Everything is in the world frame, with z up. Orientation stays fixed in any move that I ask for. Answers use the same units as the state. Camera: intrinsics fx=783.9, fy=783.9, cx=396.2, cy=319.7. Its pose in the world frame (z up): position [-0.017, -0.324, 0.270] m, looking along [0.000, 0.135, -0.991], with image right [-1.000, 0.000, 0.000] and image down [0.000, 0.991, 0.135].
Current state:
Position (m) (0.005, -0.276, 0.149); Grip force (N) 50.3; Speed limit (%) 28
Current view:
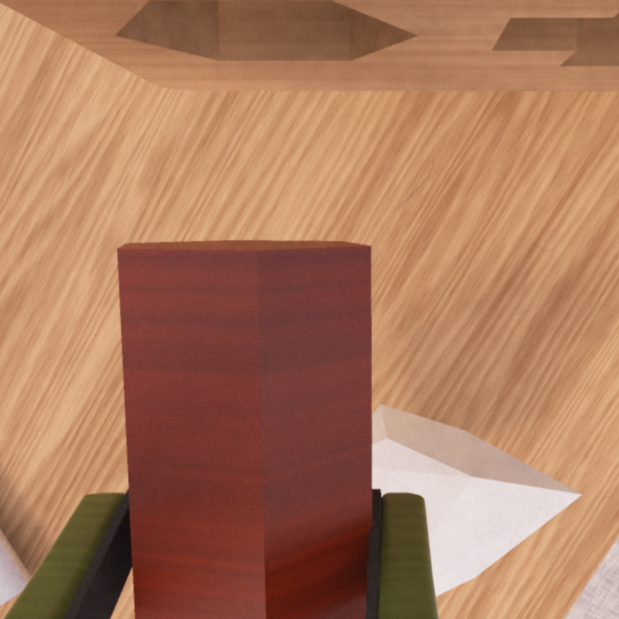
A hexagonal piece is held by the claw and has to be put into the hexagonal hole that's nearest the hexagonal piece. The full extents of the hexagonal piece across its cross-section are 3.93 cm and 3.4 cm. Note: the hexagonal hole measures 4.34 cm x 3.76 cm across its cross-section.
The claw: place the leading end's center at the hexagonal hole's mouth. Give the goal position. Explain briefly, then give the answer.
Now at (0.005, -0.276, 0.149)
Move by (-0.004, -0.030, 0.000)
x: 0.005 - 0.004 = 0.001
y: -0.276 - 0.030 = -0.306
z: 0.149 + 0.000 = 0.149
So: (0.001, -0.306, 0.149)
